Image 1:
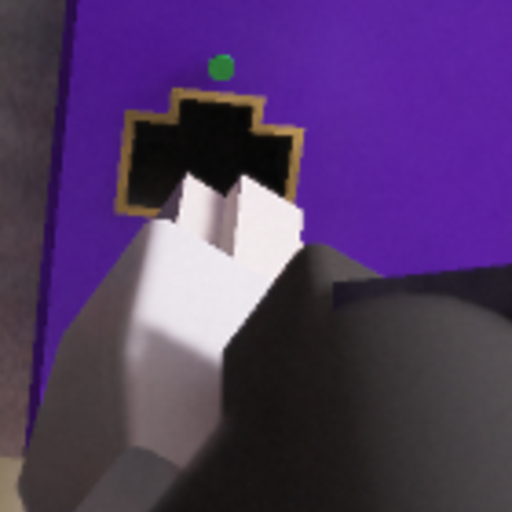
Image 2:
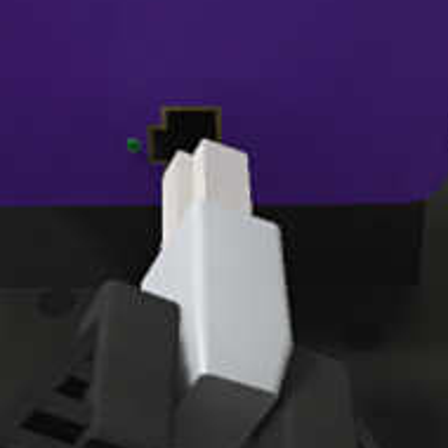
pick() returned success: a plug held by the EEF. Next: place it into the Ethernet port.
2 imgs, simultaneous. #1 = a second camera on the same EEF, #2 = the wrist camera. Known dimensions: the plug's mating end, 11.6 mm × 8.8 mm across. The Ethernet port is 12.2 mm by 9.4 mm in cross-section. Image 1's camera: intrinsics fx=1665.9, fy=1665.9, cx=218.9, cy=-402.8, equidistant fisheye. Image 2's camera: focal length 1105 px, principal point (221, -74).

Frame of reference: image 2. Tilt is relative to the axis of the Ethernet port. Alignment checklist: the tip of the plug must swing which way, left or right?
right
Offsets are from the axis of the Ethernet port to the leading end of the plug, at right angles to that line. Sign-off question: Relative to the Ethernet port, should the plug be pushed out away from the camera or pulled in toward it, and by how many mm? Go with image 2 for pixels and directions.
Out away from the camera, 1.9 mm
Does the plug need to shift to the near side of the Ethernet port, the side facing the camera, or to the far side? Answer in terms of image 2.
far
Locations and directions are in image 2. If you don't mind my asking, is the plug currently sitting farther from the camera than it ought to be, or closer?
closer
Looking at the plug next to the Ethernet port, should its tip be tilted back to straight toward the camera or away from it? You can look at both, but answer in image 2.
Its tip should be tilted back away from the camera.
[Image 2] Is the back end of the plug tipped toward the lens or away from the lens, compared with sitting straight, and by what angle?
Away from the lens, 3°
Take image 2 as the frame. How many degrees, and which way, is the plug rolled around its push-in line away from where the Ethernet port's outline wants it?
27° clockwise.
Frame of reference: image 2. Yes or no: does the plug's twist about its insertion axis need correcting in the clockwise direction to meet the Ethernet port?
No
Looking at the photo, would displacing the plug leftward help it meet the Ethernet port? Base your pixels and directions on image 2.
Yes
